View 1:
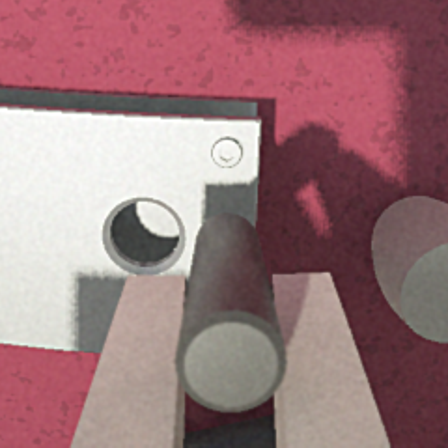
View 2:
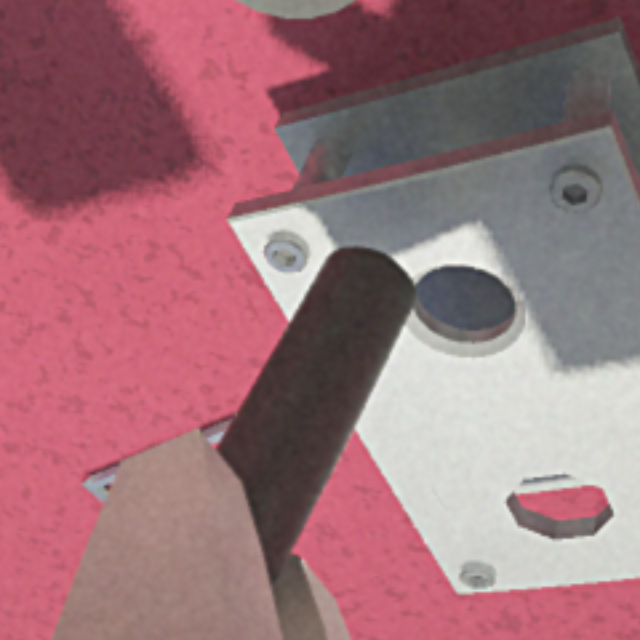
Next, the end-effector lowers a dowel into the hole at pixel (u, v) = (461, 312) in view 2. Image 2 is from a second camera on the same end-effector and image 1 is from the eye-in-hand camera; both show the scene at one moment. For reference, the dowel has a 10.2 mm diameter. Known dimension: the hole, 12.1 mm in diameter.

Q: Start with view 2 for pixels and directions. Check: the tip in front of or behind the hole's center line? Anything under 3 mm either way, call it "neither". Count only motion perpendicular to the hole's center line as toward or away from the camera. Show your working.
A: View 2: tip at (371, 277), hole at (461, 312)
View 1: tip at (227, 243), hole at (143, 237)
Let g be the gap along the axis, d the offset away from view 2's camera, and s the offset to the right in view 2
s ≈ -10.3 mm
In view 2 it looks -1.2 mm out along the axis: 0.7 g + 0.71 d + 0.04 s = -1.2
In view 1 it looks 12.9 mm across the axis (right is positive): -0.94 d - 0.35 s = 12.9
Solving: g = 8.9 mm, d = -9.9 mm
Final answer: in front
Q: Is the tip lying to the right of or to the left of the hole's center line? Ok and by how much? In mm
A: left, 10.3 mm
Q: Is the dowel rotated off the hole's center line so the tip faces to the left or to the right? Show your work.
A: Tip at (371, 277)
20 mm back along its center line: (293, 425)
If it were straight, that would be at (319, 423)
The difference has a component of 24.3 px to the left
At about 11.09 px/mm, that's 24.3 / 11.09 = 2.2 mm
Its rear end leans asin(2.2 / 20) = 6° that way, so its tip points to the right
Final answer: right
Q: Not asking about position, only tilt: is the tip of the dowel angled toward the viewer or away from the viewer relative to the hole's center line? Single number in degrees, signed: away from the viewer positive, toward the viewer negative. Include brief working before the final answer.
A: If it were straight, the dowel would be seen about 44° from end-on
It's seen about 49° from end-on
Its rear end leans 49 - 44 = 5° away from the viewer, so its tip points toward the viewer
Final answer: -5
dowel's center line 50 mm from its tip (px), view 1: (230, 338)
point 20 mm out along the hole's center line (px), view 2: (425, 446)
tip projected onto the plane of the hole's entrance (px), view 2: (391, 222)
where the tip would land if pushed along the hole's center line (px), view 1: (227, 226)
